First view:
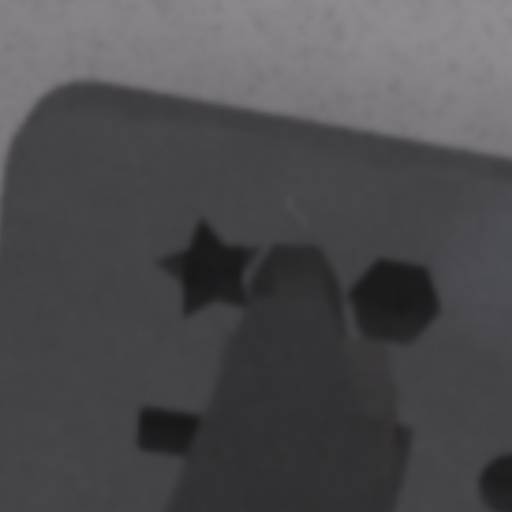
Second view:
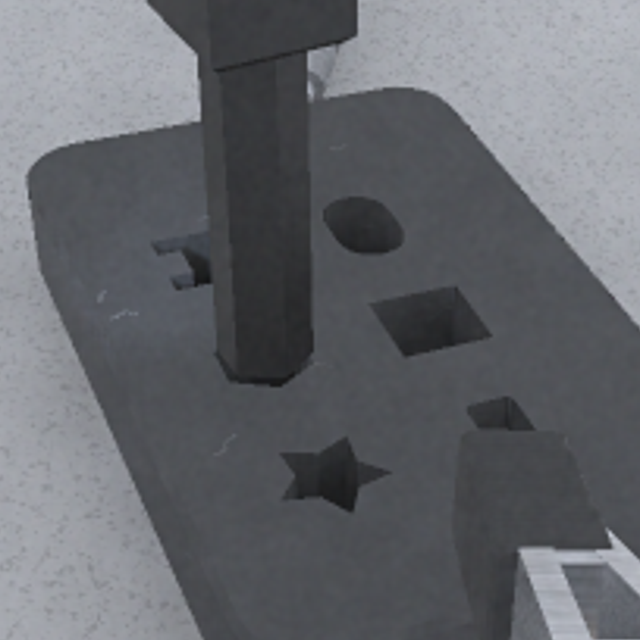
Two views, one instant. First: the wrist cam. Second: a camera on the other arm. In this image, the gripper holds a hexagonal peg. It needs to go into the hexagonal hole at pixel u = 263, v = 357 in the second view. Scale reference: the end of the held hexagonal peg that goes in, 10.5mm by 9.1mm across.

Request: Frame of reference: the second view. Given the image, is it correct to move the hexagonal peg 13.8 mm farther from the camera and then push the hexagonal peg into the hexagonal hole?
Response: Not yet. Roll the hexagonal peg 7° clockwise, as seen from its back end. Then make that move, and push it straight in.
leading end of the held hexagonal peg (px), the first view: (294, 282)
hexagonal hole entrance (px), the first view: (394, 302)
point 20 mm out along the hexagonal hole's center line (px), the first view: (406, 358)
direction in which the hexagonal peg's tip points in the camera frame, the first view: [-0.09, -0.36, 0.93]
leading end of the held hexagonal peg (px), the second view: (265, 351)
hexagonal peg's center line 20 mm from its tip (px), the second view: (258, 193)
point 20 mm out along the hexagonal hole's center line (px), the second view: (257, 215)
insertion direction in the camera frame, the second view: [-0.03, 0.73, 0.69]
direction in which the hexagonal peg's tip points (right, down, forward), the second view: [-0.03, 0.73, 0.69]
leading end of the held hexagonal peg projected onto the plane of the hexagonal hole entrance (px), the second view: (268, 431)
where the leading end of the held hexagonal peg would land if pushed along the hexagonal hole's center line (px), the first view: (293, 254)

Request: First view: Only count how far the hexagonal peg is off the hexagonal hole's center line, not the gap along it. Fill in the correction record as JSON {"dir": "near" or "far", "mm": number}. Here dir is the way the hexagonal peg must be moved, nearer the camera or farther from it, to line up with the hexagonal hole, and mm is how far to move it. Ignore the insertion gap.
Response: {"dir": "far", "mm": 7.9}

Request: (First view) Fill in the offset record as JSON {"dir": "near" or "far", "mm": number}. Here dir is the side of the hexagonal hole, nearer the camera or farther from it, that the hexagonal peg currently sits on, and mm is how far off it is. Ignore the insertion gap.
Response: {"dir": "near", "mm": 7.9}

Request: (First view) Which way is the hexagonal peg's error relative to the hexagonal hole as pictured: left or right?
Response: Left

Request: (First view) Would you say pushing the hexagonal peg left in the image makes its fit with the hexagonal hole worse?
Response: Yes
